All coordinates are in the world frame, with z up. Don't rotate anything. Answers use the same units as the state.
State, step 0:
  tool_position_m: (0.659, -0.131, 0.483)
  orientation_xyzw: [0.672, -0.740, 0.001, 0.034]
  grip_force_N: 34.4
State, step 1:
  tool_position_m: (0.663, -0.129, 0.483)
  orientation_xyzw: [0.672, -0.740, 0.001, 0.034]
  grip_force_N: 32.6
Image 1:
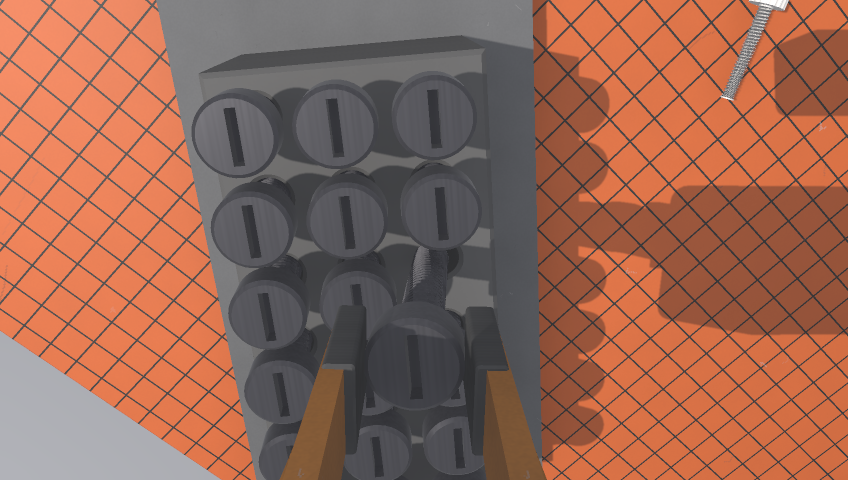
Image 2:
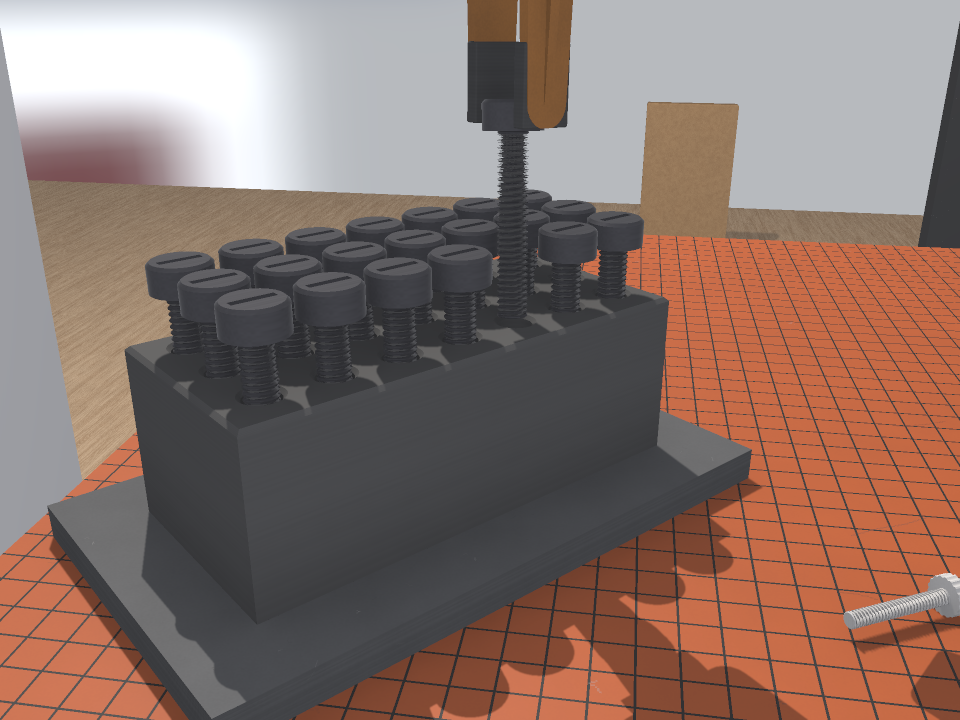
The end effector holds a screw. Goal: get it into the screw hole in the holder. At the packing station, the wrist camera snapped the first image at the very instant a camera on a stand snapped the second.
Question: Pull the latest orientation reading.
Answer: [0.672, -0.740, 0.001, 0.034]

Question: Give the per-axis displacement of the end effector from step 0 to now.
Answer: (0.004, 0.002, 0.000)

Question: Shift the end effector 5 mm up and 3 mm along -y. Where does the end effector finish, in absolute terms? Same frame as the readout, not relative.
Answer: (0.663, -0.132, 0.488)
